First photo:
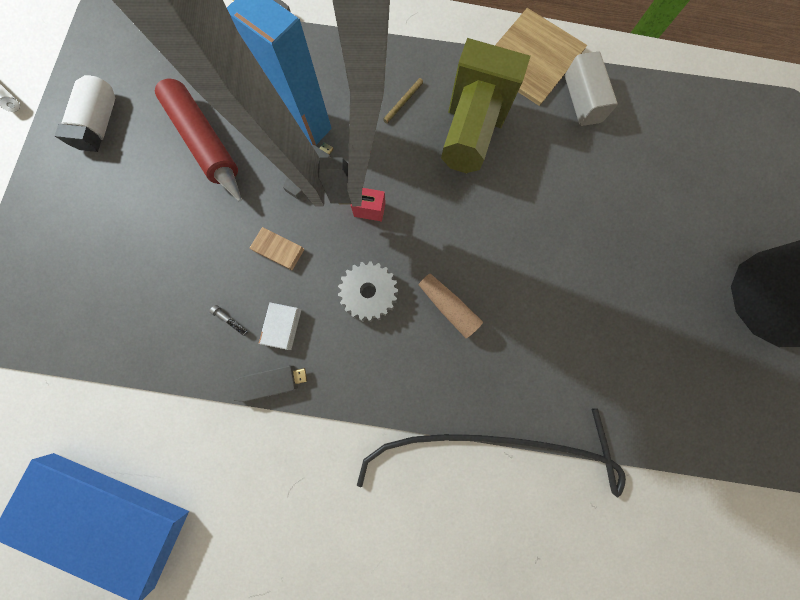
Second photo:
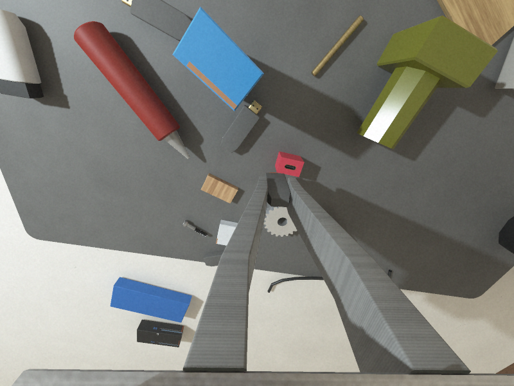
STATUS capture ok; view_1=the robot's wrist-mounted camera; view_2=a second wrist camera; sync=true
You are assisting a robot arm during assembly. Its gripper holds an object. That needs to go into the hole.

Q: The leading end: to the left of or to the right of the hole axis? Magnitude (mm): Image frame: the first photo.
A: left, 14.1 mm
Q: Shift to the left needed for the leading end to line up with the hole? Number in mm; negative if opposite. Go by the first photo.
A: -14.1
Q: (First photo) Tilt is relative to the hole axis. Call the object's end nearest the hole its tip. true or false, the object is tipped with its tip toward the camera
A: false
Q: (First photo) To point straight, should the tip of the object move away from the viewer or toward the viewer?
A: toward
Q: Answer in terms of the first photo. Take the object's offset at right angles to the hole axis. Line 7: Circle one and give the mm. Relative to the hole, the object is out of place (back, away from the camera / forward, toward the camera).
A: Forward, toward the camera, 1.0 mm
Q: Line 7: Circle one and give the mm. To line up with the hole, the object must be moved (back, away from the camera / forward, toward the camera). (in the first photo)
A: Back, away from the camera, 1.0 mm
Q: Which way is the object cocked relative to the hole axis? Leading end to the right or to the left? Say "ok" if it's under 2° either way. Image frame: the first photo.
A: ok
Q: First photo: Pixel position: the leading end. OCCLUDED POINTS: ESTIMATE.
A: (344, 202)
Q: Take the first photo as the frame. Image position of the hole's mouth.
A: (367, 198)
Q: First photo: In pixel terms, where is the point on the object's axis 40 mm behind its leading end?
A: (332, 166)
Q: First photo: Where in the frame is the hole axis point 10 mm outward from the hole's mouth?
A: (366, 190)
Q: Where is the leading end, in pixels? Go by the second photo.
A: (273, 173)
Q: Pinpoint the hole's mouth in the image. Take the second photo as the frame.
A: (290, 167)
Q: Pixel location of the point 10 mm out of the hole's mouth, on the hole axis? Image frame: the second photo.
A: (292, 172)
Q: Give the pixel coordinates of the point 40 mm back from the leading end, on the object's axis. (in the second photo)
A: (279, 200)
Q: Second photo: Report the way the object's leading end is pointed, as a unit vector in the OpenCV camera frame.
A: [-0.02, -0.50, 0.87]
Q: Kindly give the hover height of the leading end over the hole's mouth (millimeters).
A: 3.6 mm
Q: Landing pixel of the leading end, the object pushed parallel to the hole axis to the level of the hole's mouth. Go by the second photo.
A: (273, 172)
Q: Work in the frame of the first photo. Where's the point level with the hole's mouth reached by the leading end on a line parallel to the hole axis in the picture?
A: (345, 205)
